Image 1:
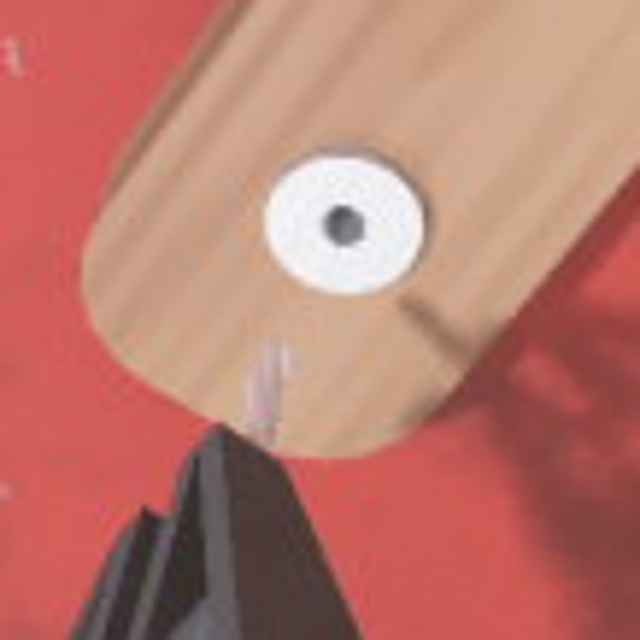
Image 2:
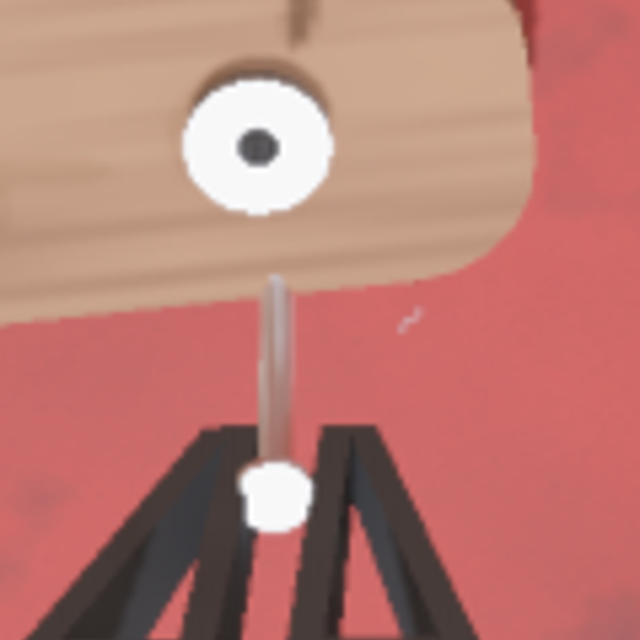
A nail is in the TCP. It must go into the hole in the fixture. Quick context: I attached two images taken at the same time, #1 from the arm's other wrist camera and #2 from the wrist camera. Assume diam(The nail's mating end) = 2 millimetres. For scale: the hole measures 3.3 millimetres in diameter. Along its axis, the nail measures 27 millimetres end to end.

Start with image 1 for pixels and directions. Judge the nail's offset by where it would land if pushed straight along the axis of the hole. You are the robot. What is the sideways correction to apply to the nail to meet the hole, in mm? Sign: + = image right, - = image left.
+3 mm

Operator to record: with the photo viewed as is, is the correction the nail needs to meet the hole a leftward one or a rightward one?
Rightward

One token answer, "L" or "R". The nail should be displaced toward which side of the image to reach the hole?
R
